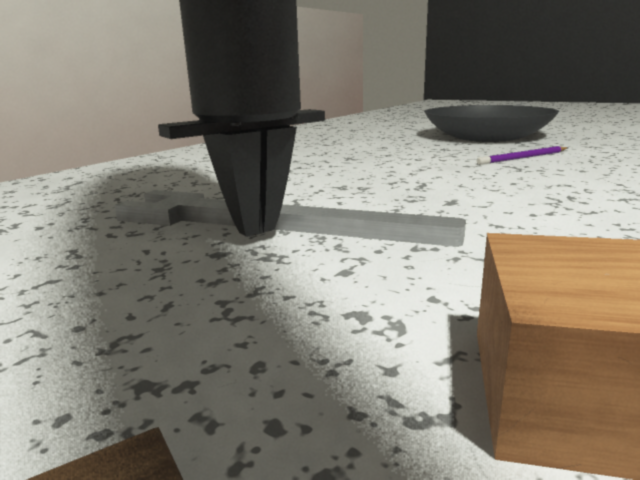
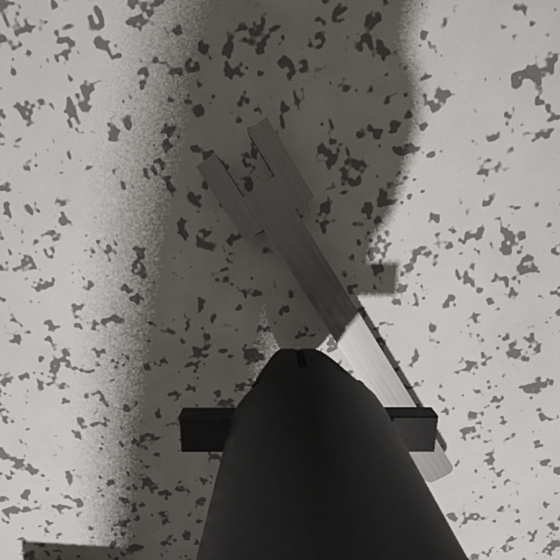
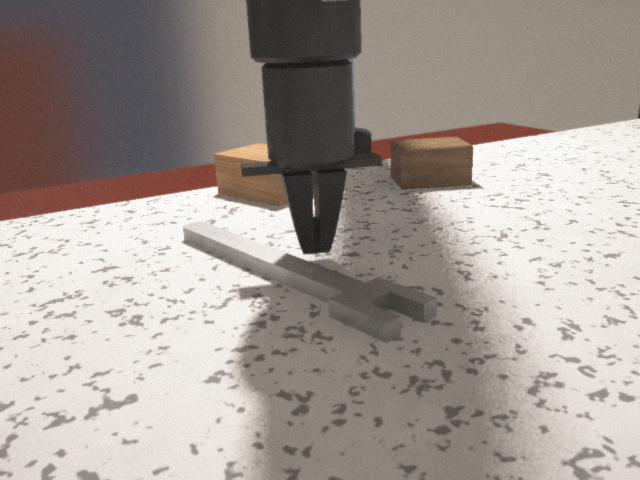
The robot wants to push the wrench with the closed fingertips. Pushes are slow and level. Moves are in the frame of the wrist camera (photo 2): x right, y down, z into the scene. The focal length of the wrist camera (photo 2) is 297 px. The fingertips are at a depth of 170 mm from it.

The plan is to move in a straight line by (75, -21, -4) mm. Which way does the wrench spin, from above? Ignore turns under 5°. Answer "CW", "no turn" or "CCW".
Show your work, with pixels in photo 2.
The push goes from (297, 354) to (432, 318).
In photo 2, it goes mostly right.
The center of mass is at (336, 310).
The push's line passes below the center of mass.
Pushing right, below the center of mass, turns it counterclockwise.
Answer: CCW
